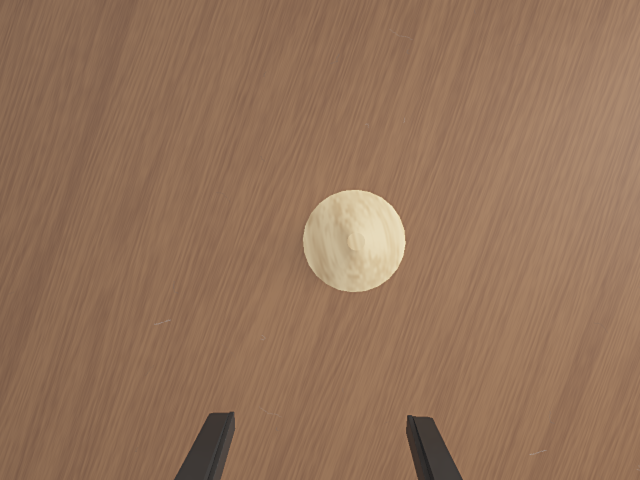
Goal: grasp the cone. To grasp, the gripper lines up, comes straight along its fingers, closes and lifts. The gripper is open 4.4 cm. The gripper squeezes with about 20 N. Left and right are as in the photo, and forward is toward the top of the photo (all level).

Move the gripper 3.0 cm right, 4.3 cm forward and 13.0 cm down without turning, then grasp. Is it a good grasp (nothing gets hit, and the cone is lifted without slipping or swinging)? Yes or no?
No
